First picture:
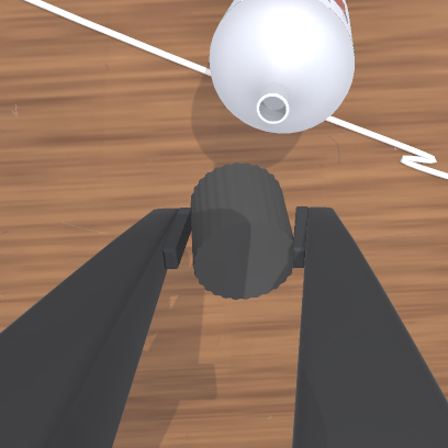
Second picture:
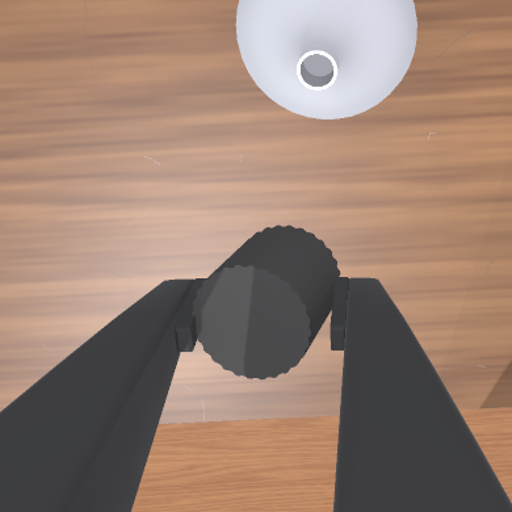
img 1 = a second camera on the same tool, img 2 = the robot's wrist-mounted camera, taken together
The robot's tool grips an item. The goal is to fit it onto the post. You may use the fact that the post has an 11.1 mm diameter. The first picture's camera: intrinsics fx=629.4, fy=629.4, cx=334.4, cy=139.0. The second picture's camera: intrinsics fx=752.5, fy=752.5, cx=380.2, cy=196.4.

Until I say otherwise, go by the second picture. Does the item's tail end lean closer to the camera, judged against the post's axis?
Yes
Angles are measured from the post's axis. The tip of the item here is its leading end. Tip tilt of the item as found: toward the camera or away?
As found, the tip is tilted 5° away from the camera.
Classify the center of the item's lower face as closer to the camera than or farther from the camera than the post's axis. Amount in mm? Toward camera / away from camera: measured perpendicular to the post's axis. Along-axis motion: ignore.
13 mm farther
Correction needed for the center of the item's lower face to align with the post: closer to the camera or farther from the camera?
Closer
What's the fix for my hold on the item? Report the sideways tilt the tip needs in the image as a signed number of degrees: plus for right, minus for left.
-13°
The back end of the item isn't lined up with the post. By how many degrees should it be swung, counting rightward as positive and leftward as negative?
+13°
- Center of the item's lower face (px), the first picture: (237, 200)
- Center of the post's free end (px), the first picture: (272, 109)
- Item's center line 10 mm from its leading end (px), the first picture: (241, 232)
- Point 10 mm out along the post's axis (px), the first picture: (270, 120)
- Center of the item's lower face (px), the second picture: (288, 276)
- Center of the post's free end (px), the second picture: (317, 70)
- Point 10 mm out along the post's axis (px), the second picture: (314, 80)
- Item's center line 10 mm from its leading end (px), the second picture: (269, 300)
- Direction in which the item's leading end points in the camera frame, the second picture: [0.19, -0.28, 0.94]
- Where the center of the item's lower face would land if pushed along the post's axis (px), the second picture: (319, 119)
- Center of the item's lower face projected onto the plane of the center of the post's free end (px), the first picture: (270, 70)
